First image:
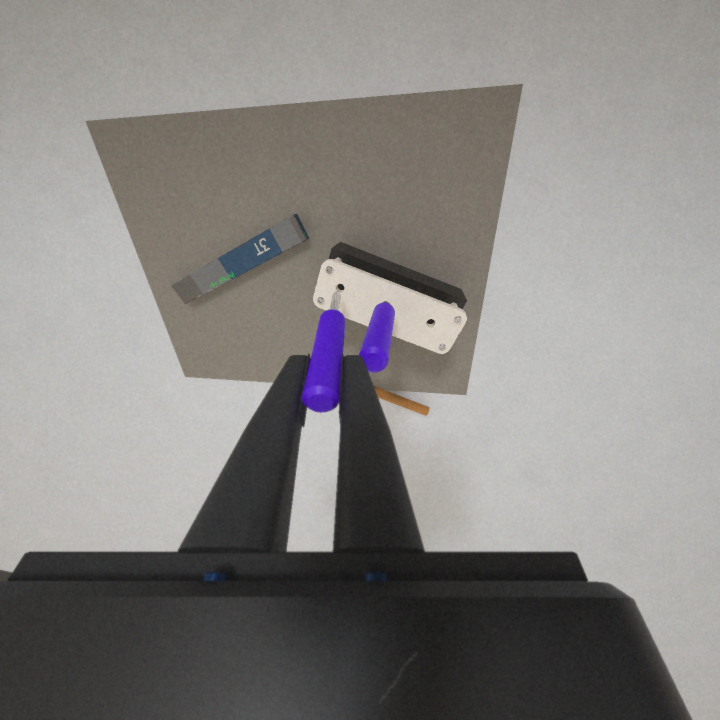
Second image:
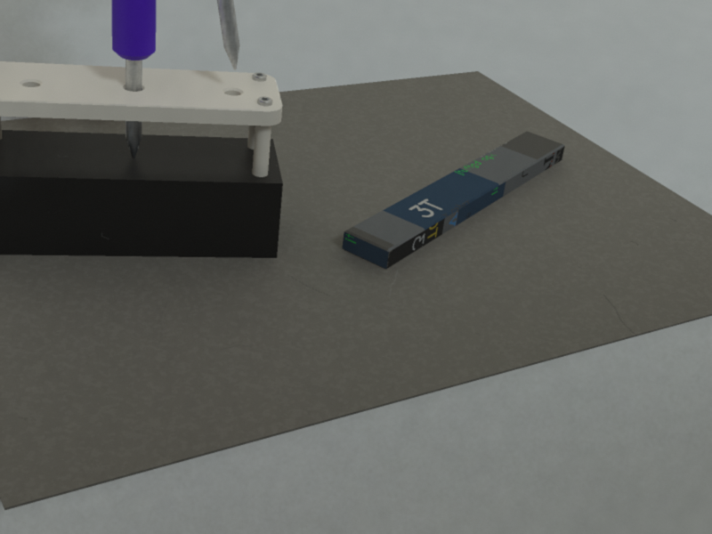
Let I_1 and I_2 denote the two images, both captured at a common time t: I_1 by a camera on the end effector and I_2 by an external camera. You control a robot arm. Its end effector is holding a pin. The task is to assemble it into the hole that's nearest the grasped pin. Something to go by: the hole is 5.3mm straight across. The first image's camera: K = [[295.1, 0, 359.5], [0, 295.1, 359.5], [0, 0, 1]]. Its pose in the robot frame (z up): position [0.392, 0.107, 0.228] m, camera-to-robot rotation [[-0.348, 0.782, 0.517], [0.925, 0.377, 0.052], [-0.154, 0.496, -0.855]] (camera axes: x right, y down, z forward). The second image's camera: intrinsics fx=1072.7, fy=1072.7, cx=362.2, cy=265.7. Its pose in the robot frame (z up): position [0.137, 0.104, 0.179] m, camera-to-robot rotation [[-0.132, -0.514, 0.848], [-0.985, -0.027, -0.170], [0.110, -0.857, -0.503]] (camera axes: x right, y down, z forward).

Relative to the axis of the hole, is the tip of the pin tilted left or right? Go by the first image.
Left
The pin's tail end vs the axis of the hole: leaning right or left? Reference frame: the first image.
Right
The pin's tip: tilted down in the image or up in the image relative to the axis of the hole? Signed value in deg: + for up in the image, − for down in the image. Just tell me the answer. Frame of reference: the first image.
7
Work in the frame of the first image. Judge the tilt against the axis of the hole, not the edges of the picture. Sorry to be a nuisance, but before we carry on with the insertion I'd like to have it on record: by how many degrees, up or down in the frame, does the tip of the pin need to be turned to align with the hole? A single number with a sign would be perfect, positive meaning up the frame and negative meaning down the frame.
-7°
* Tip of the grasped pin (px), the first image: (337, 290)
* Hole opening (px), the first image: (340, 288)
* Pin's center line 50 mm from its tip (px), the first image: (330, 335)
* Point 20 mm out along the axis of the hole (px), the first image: (332, 298)
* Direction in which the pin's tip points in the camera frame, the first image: [0.00, -0.60, 0.80]
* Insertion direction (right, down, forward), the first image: [0.15, -0.50, 0.85]
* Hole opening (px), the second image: (232, 91)
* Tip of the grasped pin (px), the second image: (235, 69)
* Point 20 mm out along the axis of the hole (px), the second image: (236, 30)
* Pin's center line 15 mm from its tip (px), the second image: (228, 21)
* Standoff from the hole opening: 7.7 mm
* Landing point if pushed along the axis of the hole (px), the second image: (233, 92)
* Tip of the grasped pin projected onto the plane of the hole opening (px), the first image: (339, 287)
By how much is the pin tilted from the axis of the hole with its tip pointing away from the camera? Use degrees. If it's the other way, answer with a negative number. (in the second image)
-3
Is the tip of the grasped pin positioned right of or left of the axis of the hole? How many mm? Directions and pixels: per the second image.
Right, 0.3 mm
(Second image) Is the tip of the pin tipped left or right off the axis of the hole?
Right
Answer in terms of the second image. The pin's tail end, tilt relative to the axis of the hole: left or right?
Left
